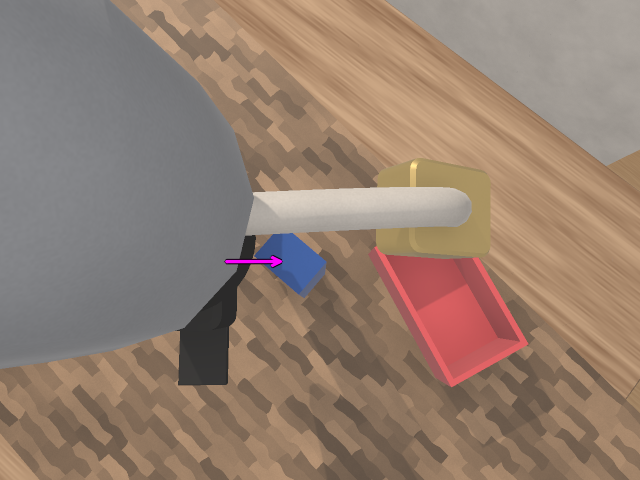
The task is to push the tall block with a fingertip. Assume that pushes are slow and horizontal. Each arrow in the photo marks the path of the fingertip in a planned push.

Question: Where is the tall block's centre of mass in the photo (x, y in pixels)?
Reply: [294, 266]
